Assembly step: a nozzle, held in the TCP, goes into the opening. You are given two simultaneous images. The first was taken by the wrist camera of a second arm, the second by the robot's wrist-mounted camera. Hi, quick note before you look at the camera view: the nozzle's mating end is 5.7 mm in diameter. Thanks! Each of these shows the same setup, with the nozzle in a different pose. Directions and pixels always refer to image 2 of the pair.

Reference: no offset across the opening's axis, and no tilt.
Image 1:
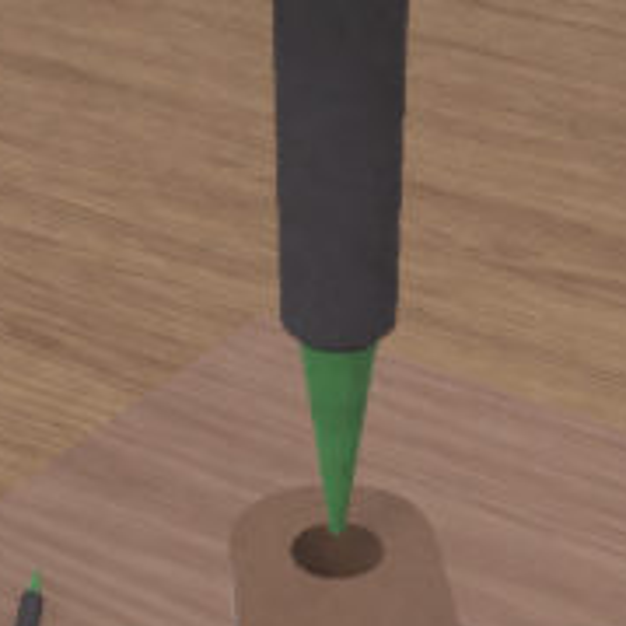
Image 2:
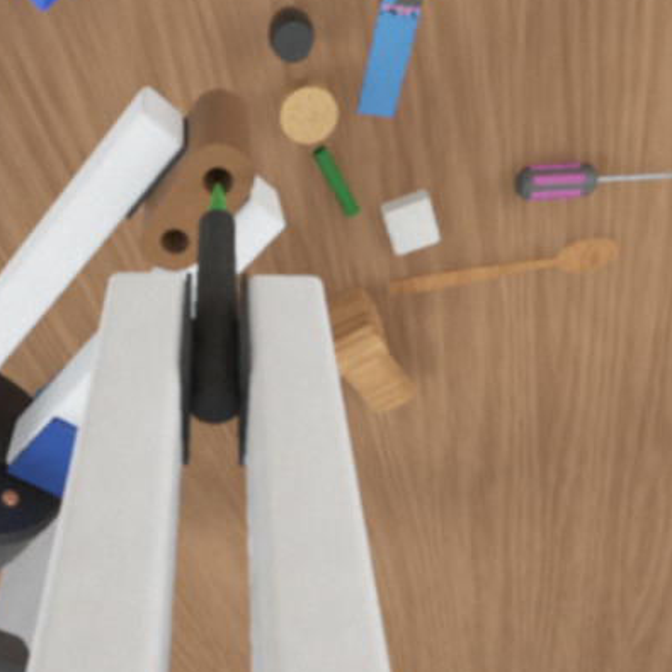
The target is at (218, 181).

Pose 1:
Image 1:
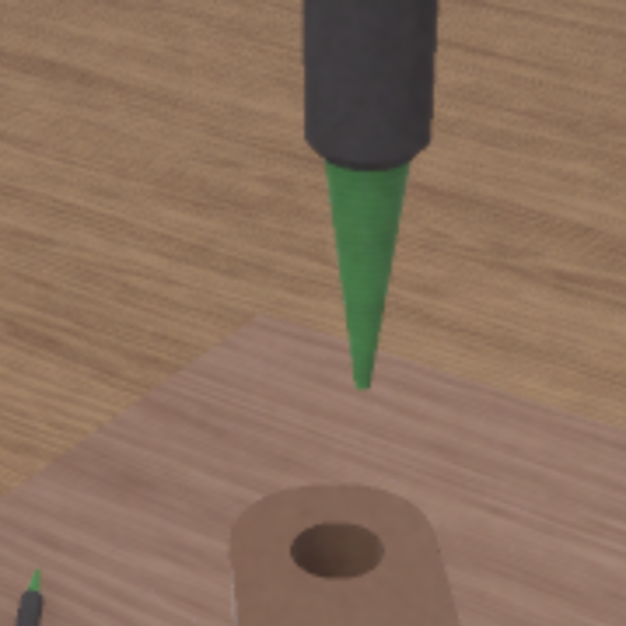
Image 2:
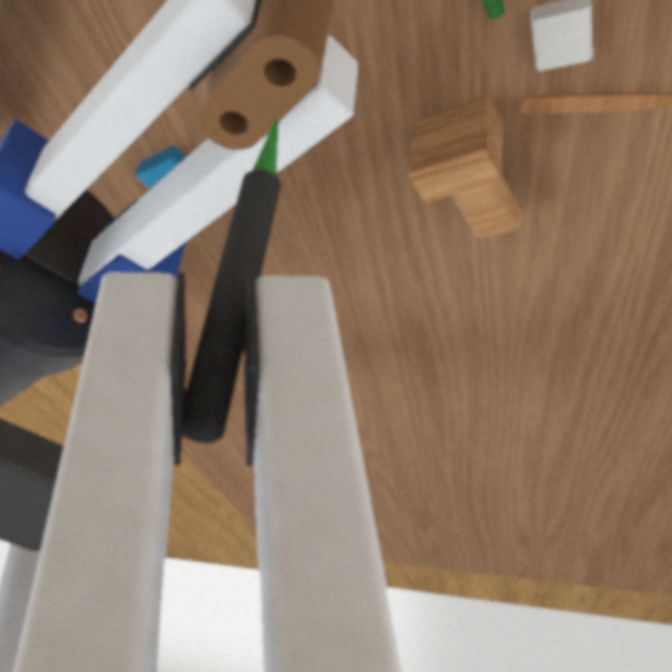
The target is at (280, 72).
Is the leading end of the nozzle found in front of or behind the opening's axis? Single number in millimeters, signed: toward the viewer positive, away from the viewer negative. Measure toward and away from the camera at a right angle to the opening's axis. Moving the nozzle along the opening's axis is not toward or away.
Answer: 0
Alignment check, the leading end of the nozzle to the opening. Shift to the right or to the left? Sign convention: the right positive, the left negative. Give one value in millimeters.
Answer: -2
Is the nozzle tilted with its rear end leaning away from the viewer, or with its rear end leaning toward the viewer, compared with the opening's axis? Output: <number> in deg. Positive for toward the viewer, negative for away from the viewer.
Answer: 0
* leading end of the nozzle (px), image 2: (277, 120)
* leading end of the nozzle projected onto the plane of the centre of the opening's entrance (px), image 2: (288, 76)
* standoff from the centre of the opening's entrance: 14 mm

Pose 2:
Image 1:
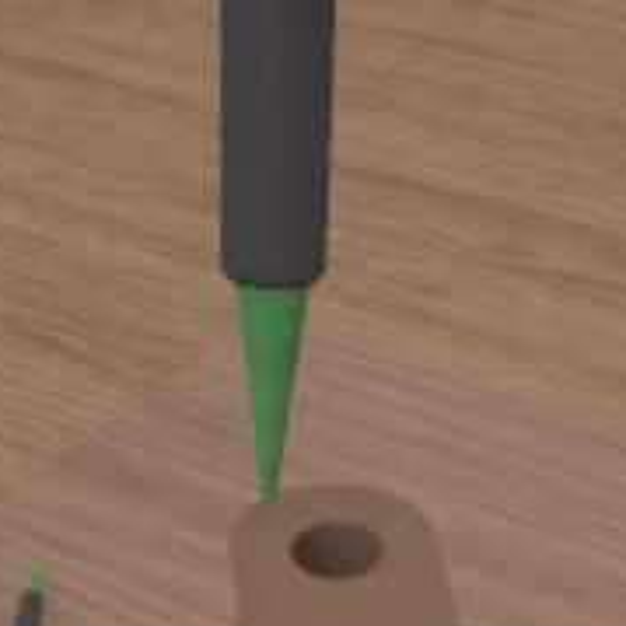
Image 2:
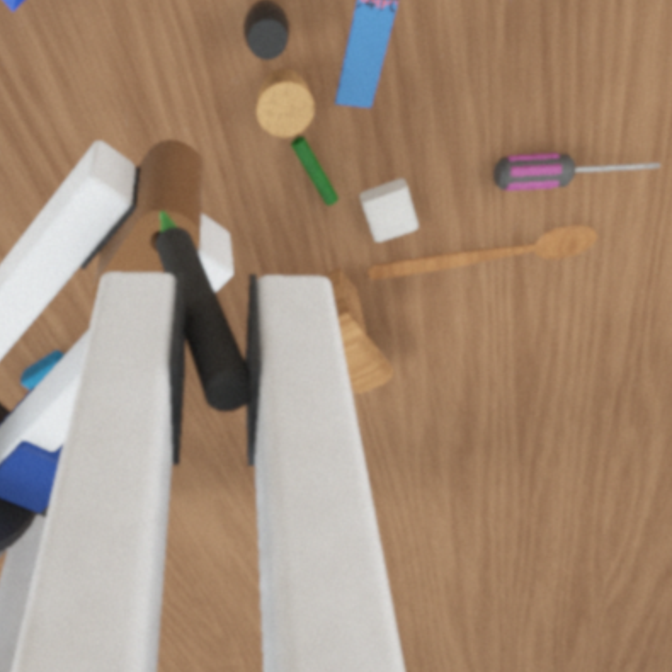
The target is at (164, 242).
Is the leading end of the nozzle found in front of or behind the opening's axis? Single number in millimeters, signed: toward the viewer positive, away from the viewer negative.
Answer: 9
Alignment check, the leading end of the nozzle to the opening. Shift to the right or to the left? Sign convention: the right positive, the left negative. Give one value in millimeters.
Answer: 1
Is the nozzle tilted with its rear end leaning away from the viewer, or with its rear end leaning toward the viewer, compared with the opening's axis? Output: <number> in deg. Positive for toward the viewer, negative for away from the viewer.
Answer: 13
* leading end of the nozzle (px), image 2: (162, 212)
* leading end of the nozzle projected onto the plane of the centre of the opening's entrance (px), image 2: (162, 212)
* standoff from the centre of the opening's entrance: 0 mm
